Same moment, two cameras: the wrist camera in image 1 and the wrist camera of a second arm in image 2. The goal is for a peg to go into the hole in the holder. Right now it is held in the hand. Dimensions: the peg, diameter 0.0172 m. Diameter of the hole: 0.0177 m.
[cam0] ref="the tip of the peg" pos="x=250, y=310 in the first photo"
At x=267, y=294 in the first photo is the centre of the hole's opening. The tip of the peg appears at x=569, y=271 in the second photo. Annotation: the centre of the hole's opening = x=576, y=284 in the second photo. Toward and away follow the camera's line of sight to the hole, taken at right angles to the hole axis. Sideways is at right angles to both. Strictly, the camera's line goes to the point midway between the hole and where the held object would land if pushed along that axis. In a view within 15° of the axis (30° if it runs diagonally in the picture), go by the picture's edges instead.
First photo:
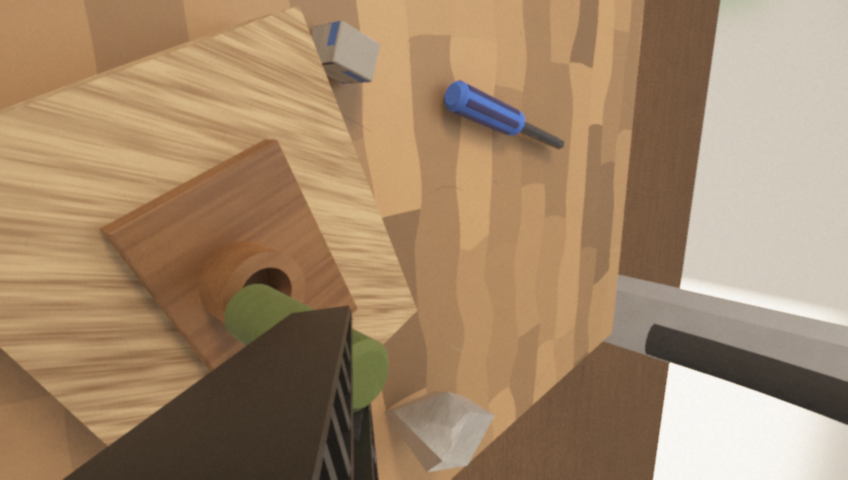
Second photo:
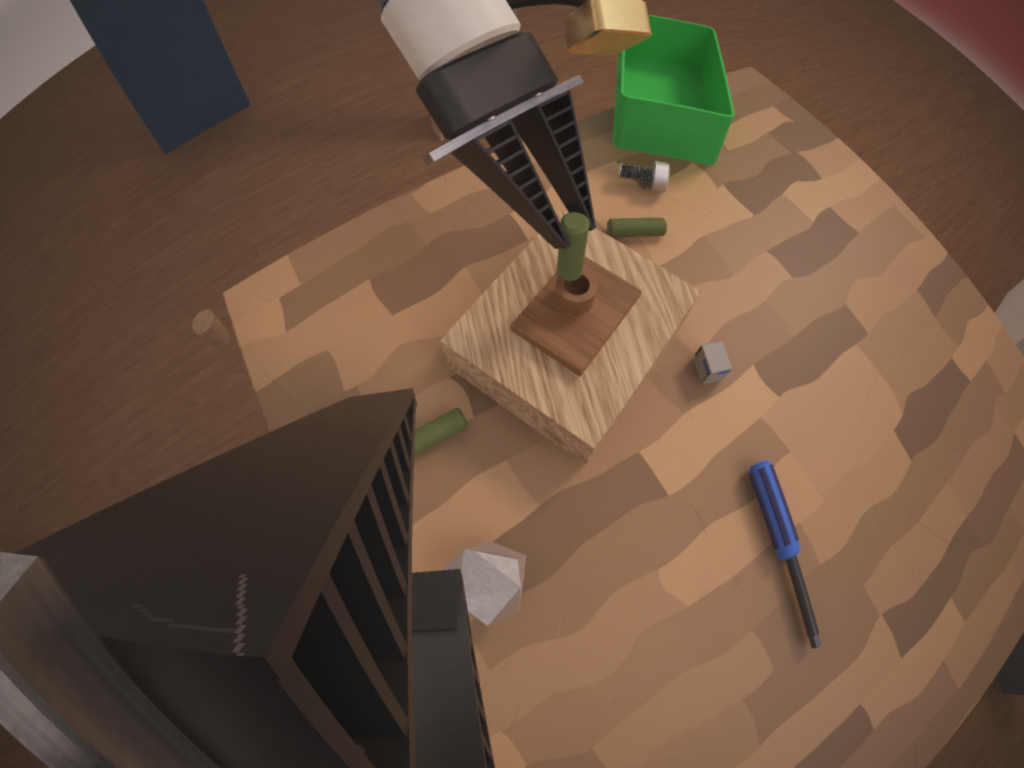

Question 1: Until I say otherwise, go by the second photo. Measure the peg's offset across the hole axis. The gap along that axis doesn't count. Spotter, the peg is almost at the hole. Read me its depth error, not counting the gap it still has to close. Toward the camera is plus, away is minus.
-5.6 mm
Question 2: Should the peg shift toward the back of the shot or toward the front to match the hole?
Toward the front
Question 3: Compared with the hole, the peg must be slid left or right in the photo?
Right
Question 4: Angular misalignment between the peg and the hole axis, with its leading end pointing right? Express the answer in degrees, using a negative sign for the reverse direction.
0
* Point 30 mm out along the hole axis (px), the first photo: x=322, y=322
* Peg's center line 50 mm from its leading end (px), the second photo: x=574, y=224
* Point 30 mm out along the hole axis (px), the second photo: x=581, y=258
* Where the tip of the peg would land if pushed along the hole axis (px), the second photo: x=568, y=276
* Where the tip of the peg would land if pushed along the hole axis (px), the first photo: x=242, y=305
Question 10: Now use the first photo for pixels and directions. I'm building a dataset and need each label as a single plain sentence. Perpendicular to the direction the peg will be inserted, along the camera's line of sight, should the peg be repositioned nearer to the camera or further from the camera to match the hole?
It should be repositioned further from the camera.
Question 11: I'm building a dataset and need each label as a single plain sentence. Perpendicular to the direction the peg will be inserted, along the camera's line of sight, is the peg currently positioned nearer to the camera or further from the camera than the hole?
It is positioned nearer to the camera.
